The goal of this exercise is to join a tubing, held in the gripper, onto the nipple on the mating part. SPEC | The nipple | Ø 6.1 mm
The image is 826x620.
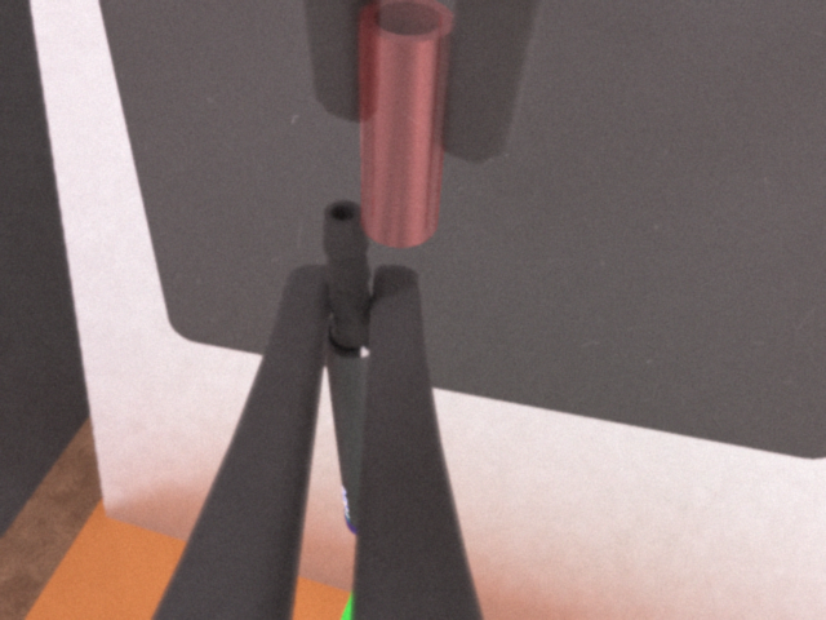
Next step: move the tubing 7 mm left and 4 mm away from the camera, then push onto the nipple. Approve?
Not yet. Tilt the tubing's tail end 2 degrees left, pivoting on its leading end. Then make that move, and guide it straight on.
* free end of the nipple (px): (343, 212)
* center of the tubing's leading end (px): (399, 223)
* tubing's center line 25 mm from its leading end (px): (407, 22)
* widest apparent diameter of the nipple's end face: 39 px
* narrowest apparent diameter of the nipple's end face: 25 px
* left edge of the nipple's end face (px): (323, 213)
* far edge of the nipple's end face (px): (342, 200)
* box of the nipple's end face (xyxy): [323, 200, 362, 225]
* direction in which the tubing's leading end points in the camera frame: [-0.04, 0.67, 0.74]
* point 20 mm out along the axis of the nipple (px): (330, 63)
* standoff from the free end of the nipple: 1 mm
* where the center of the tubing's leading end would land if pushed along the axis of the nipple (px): (399, 232)
